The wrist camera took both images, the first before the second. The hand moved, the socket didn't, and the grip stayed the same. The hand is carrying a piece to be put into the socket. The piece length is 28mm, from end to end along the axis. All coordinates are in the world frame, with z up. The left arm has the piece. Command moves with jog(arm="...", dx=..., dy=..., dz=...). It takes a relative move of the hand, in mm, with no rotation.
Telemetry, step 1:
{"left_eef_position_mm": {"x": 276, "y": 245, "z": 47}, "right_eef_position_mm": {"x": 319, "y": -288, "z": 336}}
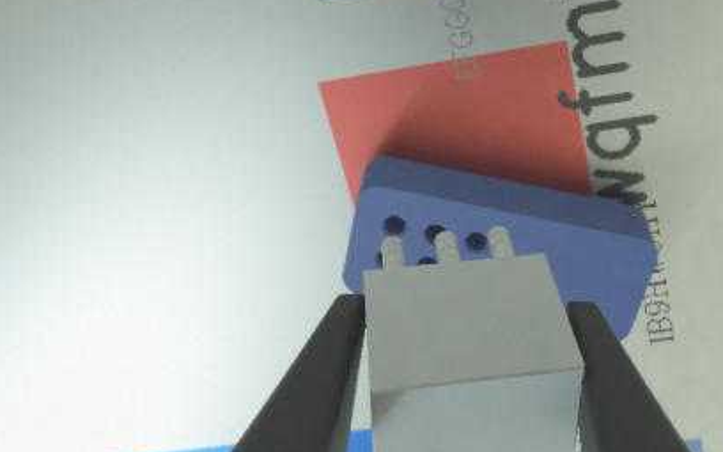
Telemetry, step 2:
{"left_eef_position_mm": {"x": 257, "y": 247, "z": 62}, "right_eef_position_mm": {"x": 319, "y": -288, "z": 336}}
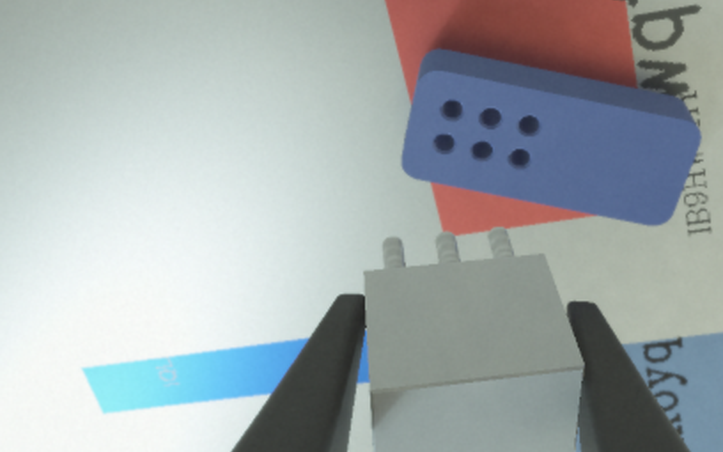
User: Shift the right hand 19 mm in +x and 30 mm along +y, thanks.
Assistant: jog(arm="right", dx=19, dy=30, dz=0)
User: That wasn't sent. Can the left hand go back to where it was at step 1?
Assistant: jog(arm="left", dx=19, dy=-2, dz=-15)
